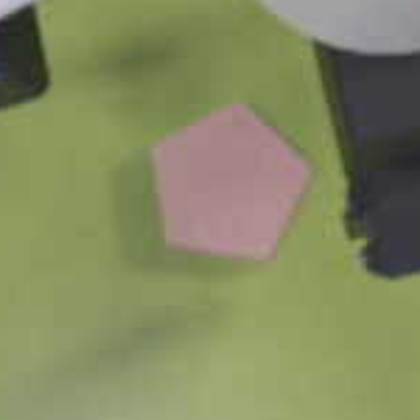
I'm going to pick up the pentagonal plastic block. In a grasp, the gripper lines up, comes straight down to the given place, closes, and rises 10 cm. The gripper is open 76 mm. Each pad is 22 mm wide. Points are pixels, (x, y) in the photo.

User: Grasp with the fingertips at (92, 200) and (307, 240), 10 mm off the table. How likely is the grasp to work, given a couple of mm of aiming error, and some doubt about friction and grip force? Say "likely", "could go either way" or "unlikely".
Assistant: likely
